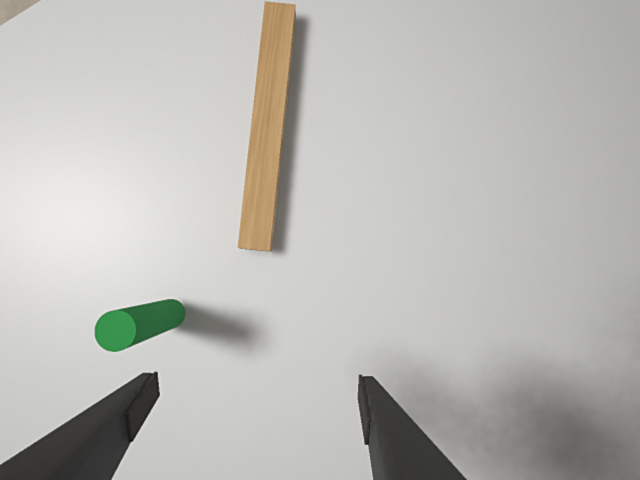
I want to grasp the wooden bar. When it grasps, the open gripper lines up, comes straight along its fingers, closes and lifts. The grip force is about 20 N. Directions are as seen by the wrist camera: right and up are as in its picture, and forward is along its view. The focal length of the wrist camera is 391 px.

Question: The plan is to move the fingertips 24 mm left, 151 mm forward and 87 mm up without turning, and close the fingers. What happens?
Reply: It's held firmly, and lifts cleanly.
